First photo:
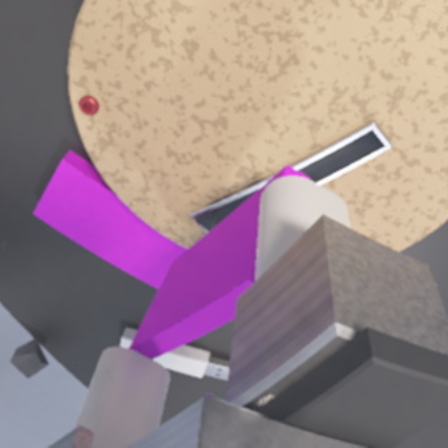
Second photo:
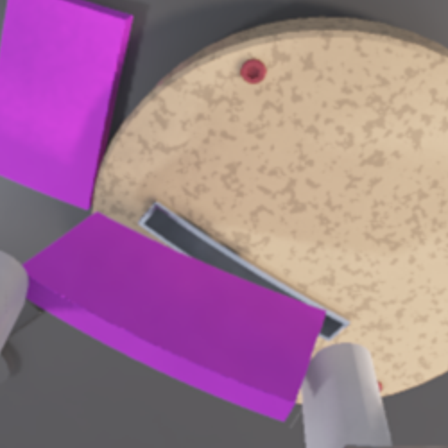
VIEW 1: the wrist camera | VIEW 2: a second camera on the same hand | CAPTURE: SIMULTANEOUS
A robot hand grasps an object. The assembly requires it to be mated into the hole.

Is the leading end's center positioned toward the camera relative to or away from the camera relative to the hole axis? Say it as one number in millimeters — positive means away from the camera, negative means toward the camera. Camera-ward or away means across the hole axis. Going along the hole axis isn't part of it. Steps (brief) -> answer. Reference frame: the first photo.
The first photo: leading end at (233, 226), hole at (285, 187)
The second photo: leading end at (203, 273), hole at (245, 279)
Let g be the gap along the axis, d the offset away from the first photo's camera, and s the offset to the right in the first photo
s ≈ -12.3 mm
In the first photo it looks 13.9 mm out along the axis: 0.62 g + 0.78 d + 0.05 s = 13.9
In the second photo it looks -10.8 mm across the axis (right is positive): -0.95 d + 0.31 s = -10.8
Solving: g = 14.2 mm, d = 7.4 mm
Answer: 7.4
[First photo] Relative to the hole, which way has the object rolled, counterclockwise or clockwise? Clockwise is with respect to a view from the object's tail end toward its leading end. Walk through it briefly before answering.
Across its leading end, its midline runs from (223, 219) to (243, 232)
Matched to the hole, that would run from (225, 218) to (240, 233)
So it's rolled about 19° counterclockwise
Answer: counterclockwise
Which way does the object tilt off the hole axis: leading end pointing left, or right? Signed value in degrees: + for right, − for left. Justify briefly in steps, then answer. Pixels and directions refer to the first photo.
Leading end at (233, 226)
30 mm back along its center line: (199, 307)
If it were straight, that would be at (212, 301)
The difference has a component of 11.8 px left
At about 4.15 px/mm, that's 11.8 / 4.15 = 2.8 mm
Its tail end leans asin(2.8 / 30) = 5° that way, so its leading end points right
Answer: 5
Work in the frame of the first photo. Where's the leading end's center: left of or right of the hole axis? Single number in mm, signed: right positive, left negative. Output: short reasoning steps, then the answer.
Leading end at (233, 226), hole at (285, 187)
Gap along the axis ≈ 14.2 mm
Pushed straight in, it lands at (241, 196)
Its miss has a component of 41.1 px left
Scale that way ≈ 3.34 px/mm
Offset = 41.1 / 3.34 = 12.3 mm
Answer: -12.3
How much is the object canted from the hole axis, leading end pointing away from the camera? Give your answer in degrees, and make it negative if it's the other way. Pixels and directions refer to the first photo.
-8
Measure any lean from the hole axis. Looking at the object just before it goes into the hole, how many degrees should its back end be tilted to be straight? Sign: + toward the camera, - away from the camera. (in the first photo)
+8°
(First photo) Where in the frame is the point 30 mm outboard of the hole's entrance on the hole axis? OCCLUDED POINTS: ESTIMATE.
(274, 255)
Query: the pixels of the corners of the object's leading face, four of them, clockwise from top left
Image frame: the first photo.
(173, 260), (287, 163), (309, 177), (191, 271)
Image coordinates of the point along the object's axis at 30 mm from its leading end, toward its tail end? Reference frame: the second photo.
(157, 334)
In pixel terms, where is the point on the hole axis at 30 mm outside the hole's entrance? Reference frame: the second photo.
(229, 345)
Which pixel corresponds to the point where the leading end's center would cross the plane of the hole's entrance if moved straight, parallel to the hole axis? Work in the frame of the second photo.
(213, 245)
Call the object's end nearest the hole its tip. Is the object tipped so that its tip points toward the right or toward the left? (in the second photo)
Its tip points toward the right.
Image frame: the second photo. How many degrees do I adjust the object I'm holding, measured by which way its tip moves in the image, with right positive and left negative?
-9°
